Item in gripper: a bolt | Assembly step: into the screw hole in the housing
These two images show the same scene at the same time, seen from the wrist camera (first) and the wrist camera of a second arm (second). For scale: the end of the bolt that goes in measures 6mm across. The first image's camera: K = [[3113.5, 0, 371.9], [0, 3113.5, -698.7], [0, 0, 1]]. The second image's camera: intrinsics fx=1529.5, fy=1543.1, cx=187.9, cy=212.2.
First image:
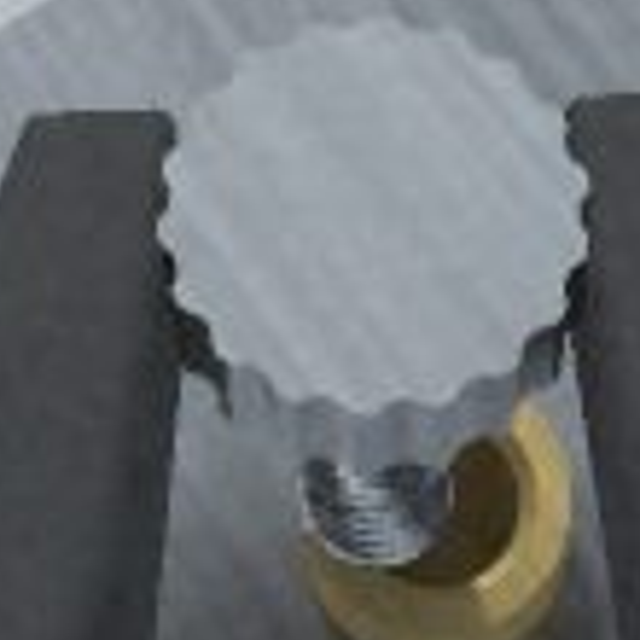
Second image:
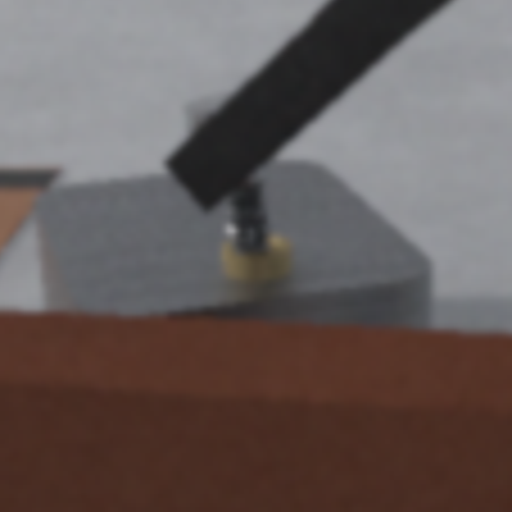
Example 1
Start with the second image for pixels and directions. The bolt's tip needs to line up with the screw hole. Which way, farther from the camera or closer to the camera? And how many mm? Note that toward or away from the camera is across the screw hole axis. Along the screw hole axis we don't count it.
2 mm farther
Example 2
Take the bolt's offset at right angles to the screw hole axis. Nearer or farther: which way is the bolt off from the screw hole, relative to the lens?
Nearer
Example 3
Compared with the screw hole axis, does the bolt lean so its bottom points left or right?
right
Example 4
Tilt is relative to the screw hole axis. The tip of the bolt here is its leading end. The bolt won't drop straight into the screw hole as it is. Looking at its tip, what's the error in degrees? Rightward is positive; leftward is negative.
+4°
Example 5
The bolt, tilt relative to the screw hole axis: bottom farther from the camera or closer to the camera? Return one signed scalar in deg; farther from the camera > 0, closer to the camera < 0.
-2
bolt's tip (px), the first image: (375, 494)
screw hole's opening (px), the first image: (436, 495)
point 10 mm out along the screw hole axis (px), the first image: (437, 396)
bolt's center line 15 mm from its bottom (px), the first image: (374, 307)
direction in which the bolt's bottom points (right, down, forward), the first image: [0.00, 0.71, 0.71]
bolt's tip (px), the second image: (251, 248)
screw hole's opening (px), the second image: (257, 245)
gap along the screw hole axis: 0 mm
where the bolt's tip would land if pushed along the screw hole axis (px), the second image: (252, 250)
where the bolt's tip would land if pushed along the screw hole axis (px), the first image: (376, 498)
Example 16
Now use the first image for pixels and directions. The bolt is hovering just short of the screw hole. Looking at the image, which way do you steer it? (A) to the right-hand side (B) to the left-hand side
A
